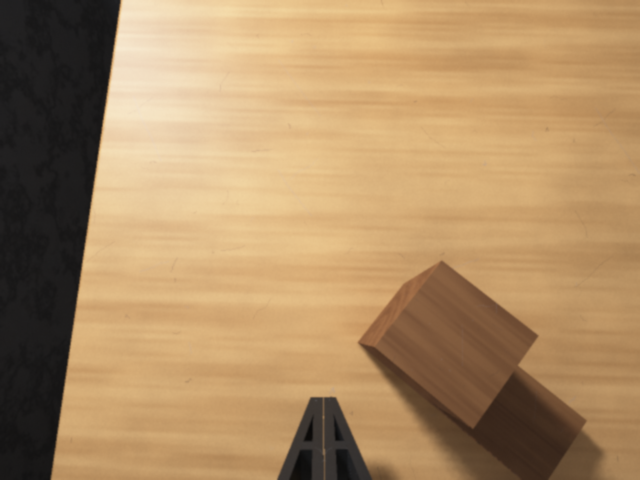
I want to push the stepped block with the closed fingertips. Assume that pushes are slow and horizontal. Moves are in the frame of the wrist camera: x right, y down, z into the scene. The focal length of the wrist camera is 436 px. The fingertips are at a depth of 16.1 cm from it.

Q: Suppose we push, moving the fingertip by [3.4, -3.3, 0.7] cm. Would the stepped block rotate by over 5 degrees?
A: Yes.

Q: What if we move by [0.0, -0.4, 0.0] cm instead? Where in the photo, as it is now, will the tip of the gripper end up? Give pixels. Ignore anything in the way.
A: [323, 397]
